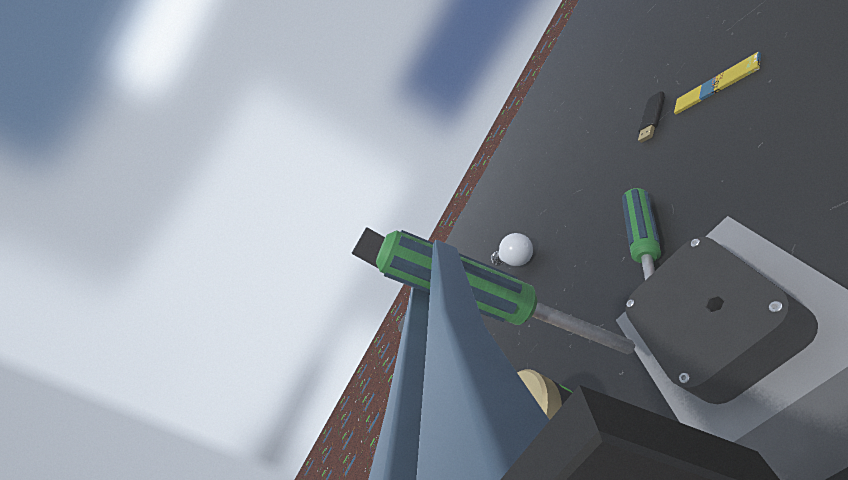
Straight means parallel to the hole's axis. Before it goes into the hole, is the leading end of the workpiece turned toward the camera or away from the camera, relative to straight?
toward
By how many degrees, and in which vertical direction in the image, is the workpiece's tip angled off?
8.2° up
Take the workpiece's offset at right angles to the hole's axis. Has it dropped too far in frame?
Yes
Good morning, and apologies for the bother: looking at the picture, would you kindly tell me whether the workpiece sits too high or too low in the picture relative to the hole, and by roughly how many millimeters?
Too low, by 35 mm
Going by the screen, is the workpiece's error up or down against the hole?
The error is down on the screen.
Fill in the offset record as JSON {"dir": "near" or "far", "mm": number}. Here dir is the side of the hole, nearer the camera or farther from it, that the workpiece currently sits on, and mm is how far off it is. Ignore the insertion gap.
{"dir": "far", "mm": 19}
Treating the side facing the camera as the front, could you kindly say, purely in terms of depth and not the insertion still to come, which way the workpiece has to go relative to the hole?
Toward the front
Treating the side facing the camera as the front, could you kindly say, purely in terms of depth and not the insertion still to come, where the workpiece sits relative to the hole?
Behind it
